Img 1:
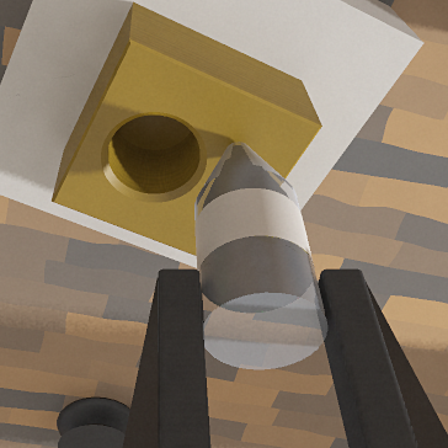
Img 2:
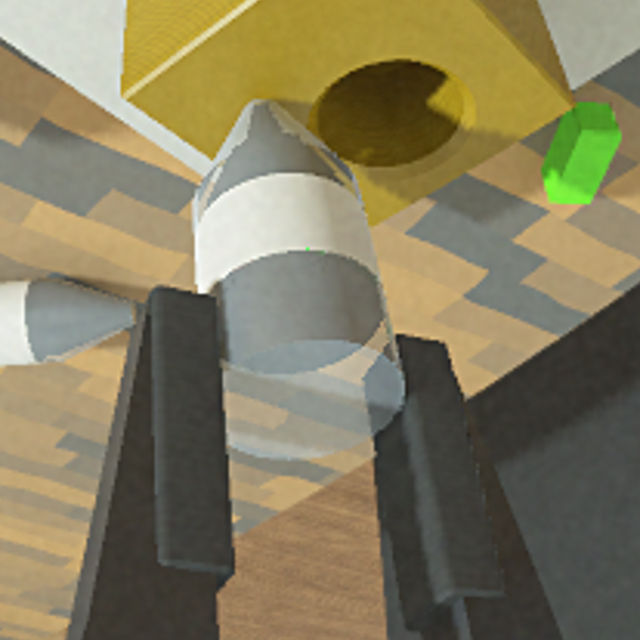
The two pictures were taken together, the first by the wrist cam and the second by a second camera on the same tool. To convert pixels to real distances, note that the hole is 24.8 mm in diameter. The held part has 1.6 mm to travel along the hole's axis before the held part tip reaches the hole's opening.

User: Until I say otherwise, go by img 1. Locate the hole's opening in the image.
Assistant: (154, 159)
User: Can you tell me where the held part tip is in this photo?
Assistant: (237, 150)
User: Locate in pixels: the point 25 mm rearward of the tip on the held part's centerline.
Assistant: (247, 217)
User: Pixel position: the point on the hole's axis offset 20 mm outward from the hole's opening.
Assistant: (153, 203)
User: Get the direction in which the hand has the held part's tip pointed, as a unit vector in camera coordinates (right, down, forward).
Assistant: [0.01, -0.63, 0.78]
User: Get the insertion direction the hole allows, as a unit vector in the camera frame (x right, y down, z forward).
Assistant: [0.00, -0.52, 0.85]
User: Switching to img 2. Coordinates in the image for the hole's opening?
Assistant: (391, 123)
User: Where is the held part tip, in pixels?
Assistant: (261, 113)
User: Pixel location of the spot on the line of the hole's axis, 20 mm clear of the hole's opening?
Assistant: (408, 217)
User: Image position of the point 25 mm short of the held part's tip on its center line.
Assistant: (279, 222)
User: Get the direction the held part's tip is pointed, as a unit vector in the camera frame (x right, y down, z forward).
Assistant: [-0.01, -0.63, 0.78]
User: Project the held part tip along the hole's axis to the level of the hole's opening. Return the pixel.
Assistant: (261, 106)
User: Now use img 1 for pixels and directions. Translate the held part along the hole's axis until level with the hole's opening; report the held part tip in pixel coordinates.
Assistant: (236, 147)
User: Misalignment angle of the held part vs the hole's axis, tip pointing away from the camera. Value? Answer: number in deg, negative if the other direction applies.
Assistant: -7
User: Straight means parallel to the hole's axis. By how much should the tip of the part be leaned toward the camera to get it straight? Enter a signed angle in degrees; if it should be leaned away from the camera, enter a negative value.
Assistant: -7°
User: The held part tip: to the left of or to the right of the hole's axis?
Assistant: right
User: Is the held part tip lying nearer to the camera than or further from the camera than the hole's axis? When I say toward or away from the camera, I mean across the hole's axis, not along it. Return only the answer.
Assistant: nearer
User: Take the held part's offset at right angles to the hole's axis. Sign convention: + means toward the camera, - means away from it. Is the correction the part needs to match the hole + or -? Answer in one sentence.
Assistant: The correction is -.
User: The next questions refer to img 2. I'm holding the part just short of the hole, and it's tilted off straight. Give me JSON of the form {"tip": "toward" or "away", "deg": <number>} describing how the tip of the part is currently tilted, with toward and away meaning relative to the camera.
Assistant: {"tip": "away", "deg": 6}
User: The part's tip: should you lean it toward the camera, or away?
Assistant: toward
